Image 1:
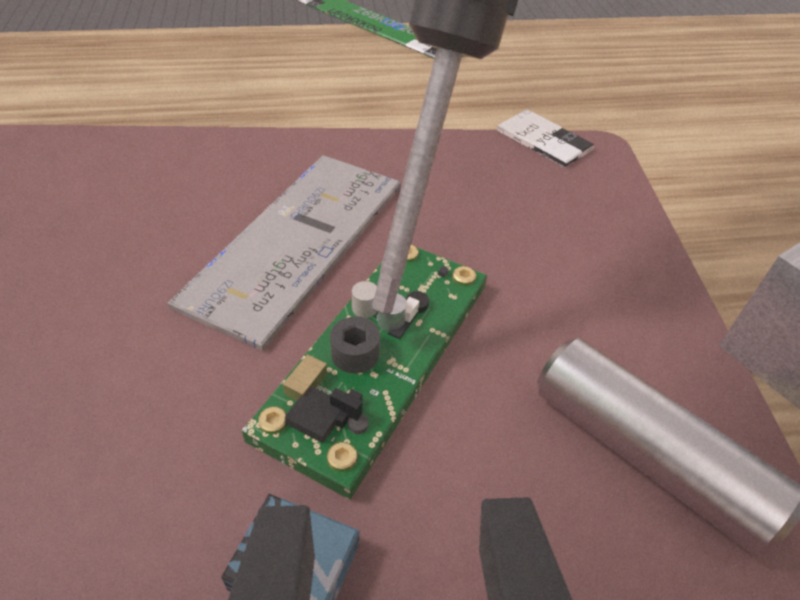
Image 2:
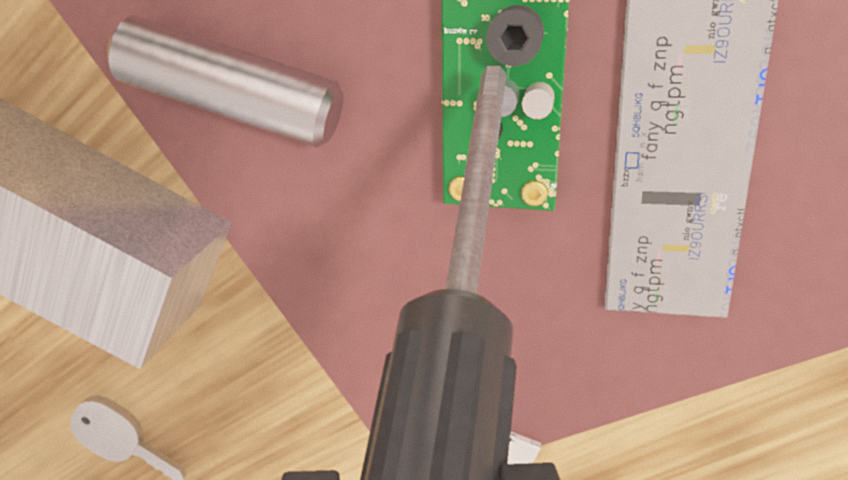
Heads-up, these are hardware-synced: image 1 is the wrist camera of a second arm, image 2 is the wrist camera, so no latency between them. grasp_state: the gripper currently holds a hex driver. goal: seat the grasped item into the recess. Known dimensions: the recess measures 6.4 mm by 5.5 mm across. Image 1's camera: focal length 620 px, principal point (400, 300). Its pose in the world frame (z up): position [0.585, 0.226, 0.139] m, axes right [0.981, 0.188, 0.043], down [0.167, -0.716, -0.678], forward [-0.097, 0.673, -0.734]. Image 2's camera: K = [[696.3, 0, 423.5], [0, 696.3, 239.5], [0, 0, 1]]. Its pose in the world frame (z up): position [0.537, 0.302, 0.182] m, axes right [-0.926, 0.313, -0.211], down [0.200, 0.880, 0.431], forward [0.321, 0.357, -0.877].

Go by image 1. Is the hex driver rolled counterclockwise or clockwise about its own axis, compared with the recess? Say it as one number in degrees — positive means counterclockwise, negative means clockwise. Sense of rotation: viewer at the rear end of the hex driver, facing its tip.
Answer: 0.0

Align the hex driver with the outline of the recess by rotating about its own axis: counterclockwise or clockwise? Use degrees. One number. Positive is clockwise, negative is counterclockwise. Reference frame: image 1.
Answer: 0.0

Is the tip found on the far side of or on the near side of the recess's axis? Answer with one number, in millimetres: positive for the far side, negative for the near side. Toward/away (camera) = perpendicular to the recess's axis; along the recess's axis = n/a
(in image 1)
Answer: 4.3

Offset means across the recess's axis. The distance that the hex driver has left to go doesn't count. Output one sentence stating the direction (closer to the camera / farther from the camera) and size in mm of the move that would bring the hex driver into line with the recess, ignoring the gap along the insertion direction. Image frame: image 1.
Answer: Move it 4.3 mm closer to the camera.

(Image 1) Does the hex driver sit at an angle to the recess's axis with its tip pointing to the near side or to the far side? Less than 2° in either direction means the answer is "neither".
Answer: Near side

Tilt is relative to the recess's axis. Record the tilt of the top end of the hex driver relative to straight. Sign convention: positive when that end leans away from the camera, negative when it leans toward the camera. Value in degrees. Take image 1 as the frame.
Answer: 25.3°

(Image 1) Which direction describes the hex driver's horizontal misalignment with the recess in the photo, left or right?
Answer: Right

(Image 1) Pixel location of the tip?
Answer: (381, 309)

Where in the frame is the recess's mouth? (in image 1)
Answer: (355, 335)

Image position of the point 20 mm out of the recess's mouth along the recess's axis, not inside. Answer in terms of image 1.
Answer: (354, 280)

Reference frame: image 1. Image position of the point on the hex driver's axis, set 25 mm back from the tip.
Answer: (406, 217)

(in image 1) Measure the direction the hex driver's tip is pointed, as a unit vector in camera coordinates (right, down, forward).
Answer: [-0.25, 0.90, 0.35]

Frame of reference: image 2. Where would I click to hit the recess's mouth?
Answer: (513, 38)

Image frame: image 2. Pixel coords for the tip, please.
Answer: (494, 73)

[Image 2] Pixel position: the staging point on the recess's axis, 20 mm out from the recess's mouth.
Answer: (504, 55)

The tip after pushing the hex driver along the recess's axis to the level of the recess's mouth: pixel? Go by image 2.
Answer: (496, 68)

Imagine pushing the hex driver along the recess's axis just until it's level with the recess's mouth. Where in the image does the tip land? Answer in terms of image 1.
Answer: (381, 322)
